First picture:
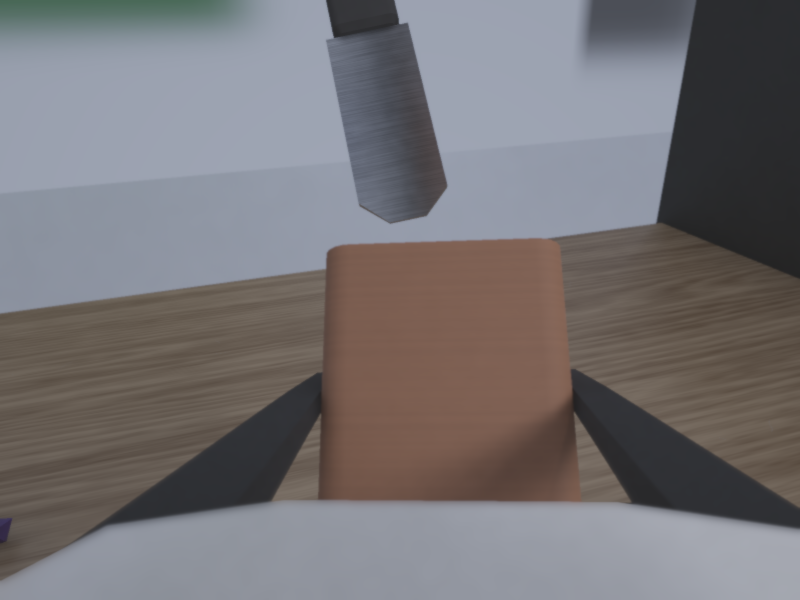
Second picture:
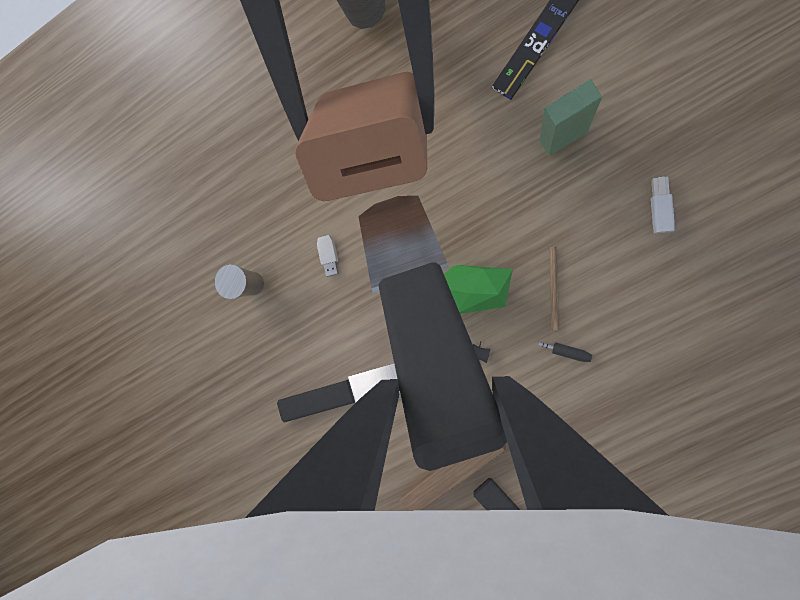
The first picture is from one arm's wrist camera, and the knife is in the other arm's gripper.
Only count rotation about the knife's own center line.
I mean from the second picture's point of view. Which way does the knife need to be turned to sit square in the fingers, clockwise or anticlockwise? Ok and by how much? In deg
clockwise, 12°
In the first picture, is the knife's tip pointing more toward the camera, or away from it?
toward
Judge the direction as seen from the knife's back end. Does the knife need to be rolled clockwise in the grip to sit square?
yes
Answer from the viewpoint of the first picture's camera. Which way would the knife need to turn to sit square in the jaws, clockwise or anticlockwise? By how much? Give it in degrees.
anticlockwise, 12°
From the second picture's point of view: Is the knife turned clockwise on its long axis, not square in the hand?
no
